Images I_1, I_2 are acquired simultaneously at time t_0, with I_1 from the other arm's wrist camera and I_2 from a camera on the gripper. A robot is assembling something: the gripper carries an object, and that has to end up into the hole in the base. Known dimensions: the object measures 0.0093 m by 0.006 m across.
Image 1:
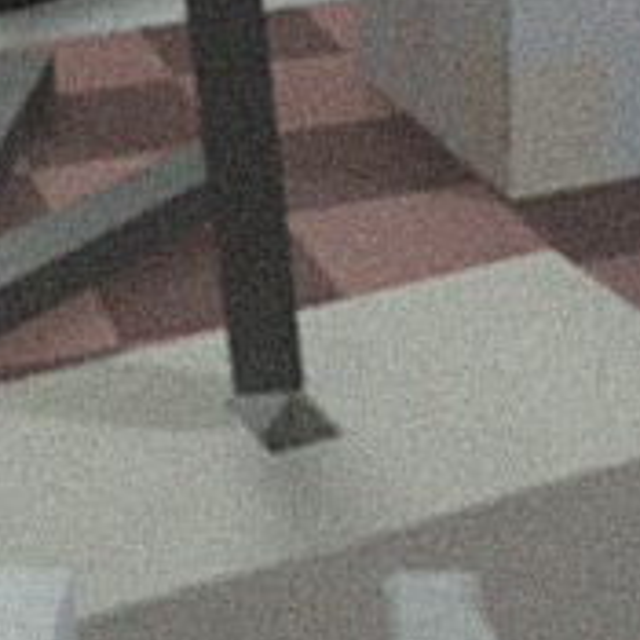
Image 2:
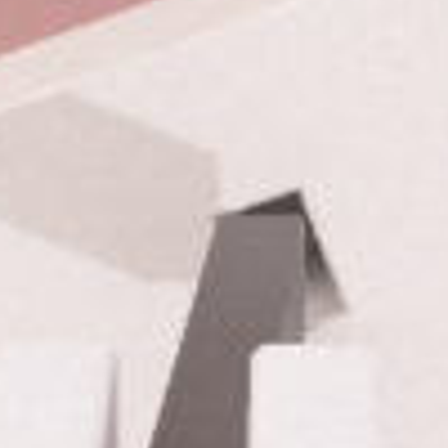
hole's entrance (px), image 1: [283, 417]
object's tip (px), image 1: [267, 369]
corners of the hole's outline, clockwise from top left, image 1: [226, 402], [294, 384], [343, 433], [272, 453]
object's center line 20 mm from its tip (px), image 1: [242, 154]
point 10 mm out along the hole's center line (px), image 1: [278, 312]
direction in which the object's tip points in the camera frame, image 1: [0.10, 0.89, 0.44]
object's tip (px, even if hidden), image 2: [262, 275]
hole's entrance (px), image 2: [279, 267]
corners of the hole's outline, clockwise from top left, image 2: [212, 220], [298, 190], [346, 313], [261, 343]
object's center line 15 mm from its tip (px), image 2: [242, 356]
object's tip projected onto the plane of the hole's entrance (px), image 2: [263, 256]
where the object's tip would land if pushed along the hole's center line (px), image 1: [269, 414]
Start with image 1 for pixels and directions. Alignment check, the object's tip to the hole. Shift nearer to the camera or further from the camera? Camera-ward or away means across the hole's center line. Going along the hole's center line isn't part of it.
nearer
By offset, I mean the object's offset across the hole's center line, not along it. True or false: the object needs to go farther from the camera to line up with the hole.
False
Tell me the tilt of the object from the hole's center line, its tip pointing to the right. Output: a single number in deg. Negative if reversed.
3.1
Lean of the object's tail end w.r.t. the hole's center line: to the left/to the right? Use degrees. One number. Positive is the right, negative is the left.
-3.1
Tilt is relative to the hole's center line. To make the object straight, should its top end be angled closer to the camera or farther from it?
It should be angled farther from the camera.
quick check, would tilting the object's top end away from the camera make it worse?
no
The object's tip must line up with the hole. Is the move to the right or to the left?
right
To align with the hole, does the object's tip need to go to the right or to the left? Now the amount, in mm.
1 mm right
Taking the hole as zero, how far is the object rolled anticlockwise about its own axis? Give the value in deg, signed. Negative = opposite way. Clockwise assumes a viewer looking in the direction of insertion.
-21.3
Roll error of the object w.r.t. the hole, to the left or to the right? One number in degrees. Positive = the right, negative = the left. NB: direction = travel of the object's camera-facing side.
-21.3
